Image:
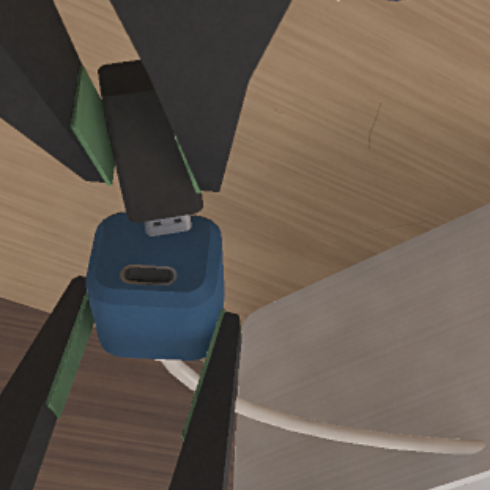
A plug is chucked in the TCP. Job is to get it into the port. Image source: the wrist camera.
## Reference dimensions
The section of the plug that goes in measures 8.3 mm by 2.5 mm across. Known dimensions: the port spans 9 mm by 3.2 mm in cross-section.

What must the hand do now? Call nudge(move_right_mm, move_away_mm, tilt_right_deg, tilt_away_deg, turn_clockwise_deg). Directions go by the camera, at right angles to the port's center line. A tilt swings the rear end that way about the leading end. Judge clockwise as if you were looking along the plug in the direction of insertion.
nudge(-4.6, -8.3, 2, -1, 14)
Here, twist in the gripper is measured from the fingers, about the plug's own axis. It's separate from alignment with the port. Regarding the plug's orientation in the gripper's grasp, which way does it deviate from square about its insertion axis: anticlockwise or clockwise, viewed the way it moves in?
Anticlockwise
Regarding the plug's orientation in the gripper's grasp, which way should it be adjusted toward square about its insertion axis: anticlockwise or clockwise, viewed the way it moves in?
Clockwise
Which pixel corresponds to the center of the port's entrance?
[148, 275]
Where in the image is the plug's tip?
[168, 229]
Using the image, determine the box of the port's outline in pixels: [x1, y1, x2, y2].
[123, 267, 174, 283]
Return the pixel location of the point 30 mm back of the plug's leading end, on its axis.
[146, 104]
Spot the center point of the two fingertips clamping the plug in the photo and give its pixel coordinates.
[157, 163]
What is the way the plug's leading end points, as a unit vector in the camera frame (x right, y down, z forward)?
[-0.01, 0.58, 0.81]
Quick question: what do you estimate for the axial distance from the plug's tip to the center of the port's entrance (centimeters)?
0.20 cm
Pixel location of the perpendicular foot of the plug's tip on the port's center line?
[147, 268]
